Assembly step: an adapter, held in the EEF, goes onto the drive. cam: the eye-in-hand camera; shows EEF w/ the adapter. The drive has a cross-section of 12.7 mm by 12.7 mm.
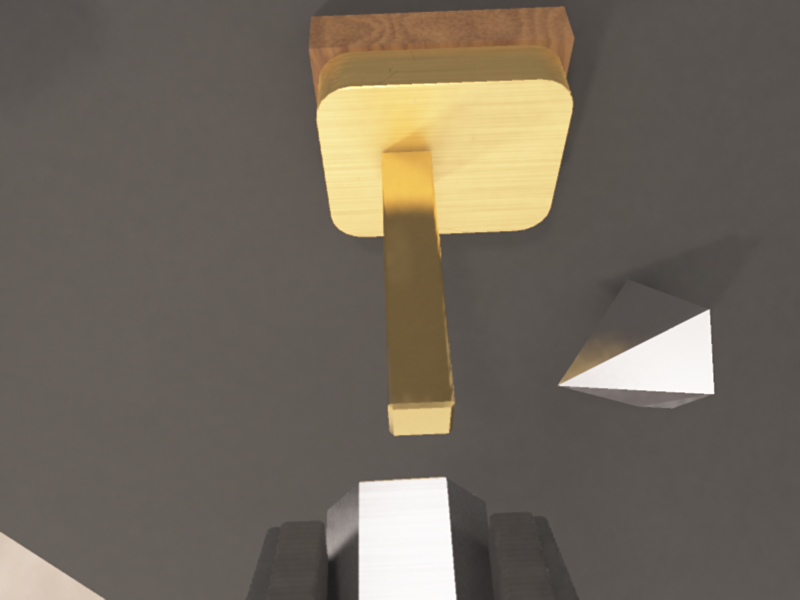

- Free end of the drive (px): (421, 421)
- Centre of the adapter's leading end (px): (406, 504)
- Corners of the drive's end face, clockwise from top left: (392, 409), (451, 407), (448, 433), (394, 435)
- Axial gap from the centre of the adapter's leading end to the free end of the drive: 16.2 mm
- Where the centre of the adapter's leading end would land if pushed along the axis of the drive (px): (402, 422)
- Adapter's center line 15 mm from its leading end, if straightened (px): (409, 593)
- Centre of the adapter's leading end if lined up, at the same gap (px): (426, 503)

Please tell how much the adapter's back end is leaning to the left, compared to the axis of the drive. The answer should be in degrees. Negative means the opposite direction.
0

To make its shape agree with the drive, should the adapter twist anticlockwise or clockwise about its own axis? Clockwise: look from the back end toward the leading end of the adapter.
Clockwise
